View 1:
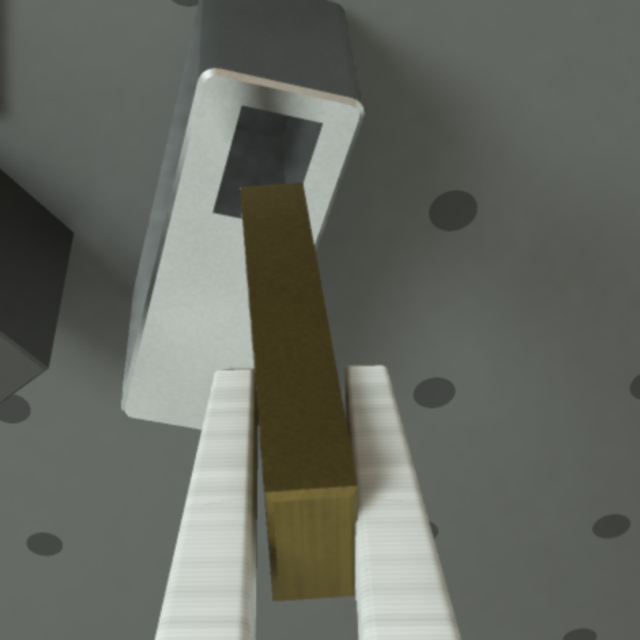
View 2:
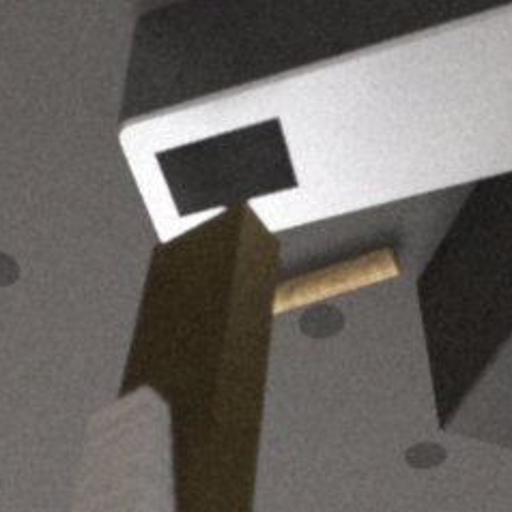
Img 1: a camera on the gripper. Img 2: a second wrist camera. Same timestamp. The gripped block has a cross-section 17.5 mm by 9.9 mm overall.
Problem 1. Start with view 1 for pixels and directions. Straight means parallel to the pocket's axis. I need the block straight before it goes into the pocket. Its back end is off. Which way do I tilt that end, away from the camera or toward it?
Away from the camera.

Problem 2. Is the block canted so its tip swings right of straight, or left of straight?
Left

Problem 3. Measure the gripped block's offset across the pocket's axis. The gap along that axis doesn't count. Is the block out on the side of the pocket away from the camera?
No

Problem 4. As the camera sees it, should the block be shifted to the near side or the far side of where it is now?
the far side

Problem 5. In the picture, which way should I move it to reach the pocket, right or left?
left

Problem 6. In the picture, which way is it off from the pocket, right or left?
right

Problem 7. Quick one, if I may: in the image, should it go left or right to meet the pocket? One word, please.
left

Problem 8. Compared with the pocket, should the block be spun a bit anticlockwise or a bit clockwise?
clockwise

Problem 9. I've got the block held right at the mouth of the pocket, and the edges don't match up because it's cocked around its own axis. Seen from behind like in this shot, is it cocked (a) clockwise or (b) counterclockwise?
b
